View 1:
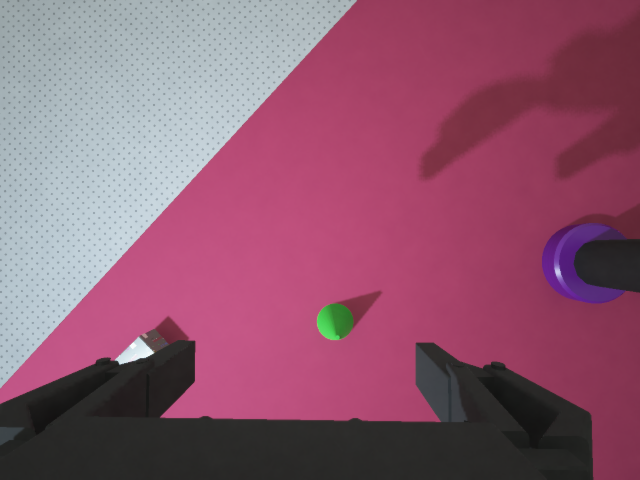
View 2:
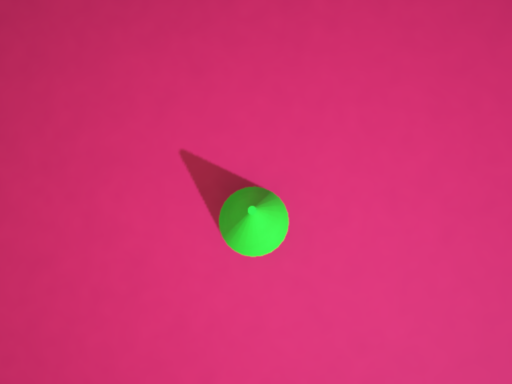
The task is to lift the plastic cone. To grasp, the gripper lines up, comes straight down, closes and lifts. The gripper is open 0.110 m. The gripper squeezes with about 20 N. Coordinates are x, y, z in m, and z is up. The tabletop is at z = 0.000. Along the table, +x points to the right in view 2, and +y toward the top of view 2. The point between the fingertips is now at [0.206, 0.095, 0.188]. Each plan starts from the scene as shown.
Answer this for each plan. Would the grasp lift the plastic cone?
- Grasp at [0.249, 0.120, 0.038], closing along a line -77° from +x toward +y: No
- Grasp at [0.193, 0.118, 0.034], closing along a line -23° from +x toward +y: No
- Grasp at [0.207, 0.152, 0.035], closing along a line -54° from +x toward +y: Yes
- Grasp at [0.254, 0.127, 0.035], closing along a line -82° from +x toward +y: No
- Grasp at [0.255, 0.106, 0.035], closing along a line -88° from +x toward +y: No
